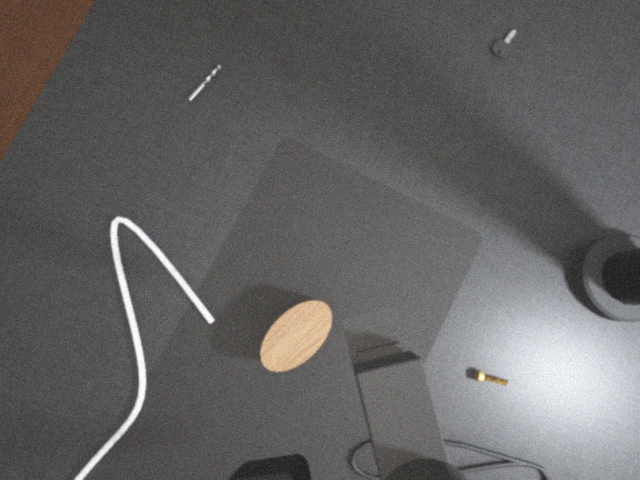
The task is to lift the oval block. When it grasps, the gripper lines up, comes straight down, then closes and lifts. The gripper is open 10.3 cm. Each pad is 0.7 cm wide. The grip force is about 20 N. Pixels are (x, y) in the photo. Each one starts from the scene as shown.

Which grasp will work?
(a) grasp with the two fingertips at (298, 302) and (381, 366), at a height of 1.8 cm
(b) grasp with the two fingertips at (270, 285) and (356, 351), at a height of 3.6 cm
(b)

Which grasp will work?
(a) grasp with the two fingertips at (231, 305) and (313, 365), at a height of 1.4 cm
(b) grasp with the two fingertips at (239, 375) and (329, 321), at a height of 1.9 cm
(a)

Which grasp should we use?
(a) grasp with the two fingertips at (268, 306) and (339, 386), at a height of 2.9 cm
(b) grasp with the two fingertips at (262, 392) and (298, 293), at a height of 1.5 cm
(a)

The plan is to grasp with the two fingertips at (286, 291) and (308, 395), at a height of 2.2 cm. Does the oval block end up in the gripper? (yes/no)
yes

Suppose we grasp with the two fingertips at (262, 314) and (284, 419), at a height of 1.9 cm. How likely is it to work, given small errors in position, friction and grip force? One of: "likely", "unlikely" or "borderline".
unlikely

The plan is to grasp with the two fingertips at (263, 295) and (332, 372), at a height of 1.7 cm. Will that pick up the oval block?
Yes

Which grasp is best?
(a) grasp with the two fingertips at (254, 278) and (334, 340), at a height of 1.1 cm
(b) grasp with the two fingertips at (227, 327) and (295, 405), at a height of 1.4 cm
(a)
